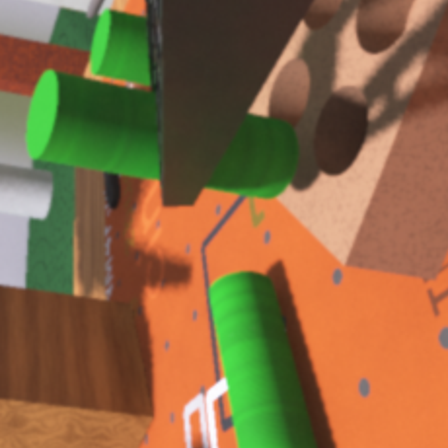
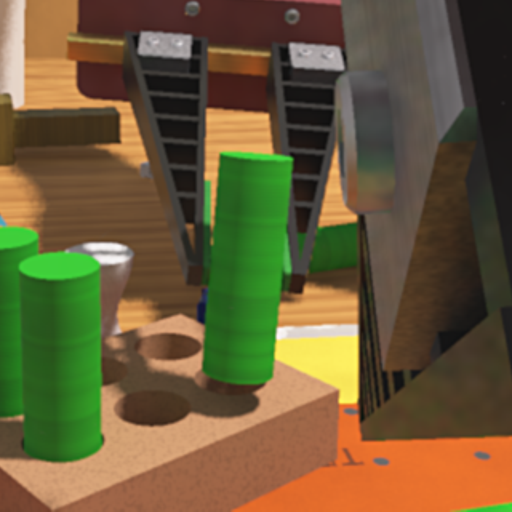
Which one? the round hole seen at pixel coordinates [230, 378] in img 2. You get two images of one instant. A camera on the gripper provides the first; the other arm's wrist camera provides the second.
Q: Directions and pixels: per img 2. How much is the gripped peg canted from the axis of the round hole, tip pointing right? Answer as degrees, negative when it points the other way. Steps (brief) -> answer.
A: Tip at [237, 372]
50 mm back along its center line: [254, 172]
If it were straight, that would be at [240, 176]
The difference has a component of 13.9 px right
At about 4.16 px/mm, that's 13.9 / 4.16 = 3.3 mm
Its tail end leans asin(3.3 / 50) = 4° that way, so its tip points left
Final answer: -4

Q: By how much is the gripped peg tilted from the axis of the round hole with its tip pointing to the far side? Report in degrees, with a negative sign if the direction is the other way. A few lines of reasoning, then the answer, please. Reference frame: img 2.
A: If it were straight, the gripped peg would be seen about 65° from end-on
It's seen about 73° from end-on
Its tail end leans 73 - 65 = 8° to the far side, so its tip points to the near side
Final answer: -8

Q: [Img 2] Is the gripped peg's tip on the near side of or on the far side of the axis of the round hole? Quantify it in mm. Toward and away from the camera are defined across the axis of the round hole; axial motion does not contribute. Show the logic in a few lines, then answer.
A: Img 2: tip at [237, 372], round hole at [230, 378]
Img 1: tip at [272, 159], round hole at [339, 130]
Let g be the gap along the axis, d the offset away from img 2's camera, and s the offset to the right in img 2
s ≈ 1.6 mm
In img 2 it looks 1.5 mm out along the axis: 0.9 g + 0.43 d = 1.5
In img 1 it looks 12.0 mm out along the axis: 0.86 g - 0.42 d - 0.29 s = 12.0
Solving: g = 8.0 mm, d = -13.3 mm
Final answer: 13.3 mm to the near side

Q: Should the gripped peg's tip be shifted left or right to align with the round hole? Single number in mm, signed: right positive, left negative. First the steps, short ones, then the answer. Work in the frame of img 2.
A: Tip at [237, 372], round hole at [230, 378]
Gap along the axis ≈ 8.1 mm
Pushed straight in, it lands at [236, 402]
Its miss has a component of 6.4 px right
Scale that way ≈ 3.92 px/mm
Offset = 6.4 / 3.92 = 1.6 mm
Final answer: -1.6
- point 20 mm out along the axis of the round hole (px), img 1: [249, 113]
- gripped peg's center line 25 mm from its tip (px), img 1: [171, 139]
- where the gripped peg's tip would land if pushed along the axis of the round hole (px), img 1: [305, 165]

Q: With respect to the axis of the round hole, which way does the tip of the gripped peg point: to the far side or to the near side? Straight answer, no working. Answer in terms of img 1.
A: far side

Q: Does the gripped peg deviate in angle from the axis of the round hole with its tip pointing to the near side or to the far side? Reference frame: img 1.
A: far side
